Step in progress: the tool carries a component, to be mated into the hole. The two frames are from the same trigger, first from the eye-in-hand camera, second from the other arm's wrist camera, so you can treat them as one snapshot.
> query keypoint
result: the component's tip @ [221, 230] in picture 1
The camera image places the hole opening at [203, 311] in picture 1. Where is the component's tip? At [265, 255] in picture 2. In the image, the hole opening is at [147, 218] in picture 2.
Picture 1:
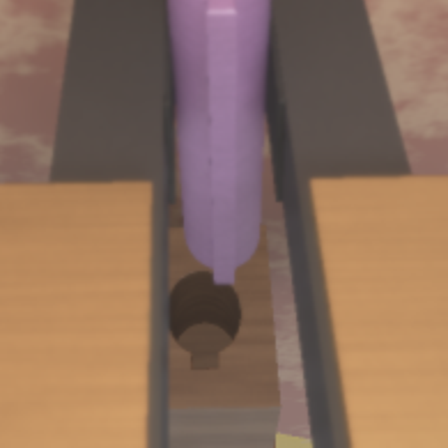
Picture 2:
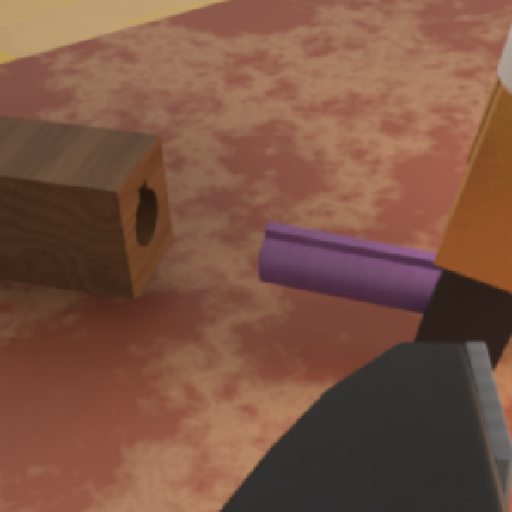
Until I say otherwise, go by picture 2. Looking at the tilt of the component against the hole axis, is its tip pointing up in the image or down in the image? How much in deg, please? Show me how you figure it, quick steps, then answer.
Tip at [265, 255]
30 mm back along its center line: [393, 279]
If it were straight, that would be at [394, 273]
The difference has a component of 6.1 px down in the image
At about 4.48 px/mm, that's 6.1 / 4.48 = 1.4 mm
Its tail end leans asin(1.4 / 30) = 3° that way, so its tip points up in the image
Answer: Up, 3°

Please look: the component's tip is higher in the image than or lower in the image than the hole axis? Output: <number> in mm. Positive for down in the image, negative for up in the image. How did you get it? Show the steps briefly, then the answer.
Tip at [265, 255], hole at [147, 218]
Gap along the axis ≈ 30.1 mm
Pushed straight in, it lands at [143, 237]
Its miss has a component of 19.5 px down in the image
Scale that way ≈ 4.29 px/mm
Offset = 19.5 / 4.29 = 4.5 mm
Answer: 4.5

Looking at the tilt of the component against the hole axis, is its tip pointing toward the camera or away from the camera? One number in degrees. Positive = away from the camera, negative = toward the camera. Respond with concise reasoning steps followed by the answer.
If it were straight, the component would be seen about 74° from end-on
It's seen about 77° from end-on
Its tail end leans 77 - 74 = 3° away from the camera, so its tip points toward the camera
Answer: -3

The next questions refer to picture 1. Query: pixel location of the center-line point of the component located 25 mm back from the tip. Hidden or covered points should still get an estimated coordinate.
[220, 154]

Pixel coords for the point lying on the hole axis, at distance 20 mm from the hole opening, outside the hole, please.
[202, 273]

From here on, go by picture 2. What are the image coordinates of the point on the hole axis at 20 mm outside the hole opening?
[228, 229]

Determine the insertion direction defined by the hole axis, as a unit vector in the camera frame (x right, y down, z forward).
[-0.97, -0.16, 0.20]

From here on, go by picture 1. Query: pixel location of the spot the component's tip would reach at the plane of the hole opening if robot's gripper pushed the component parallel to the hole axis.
[221, 292]
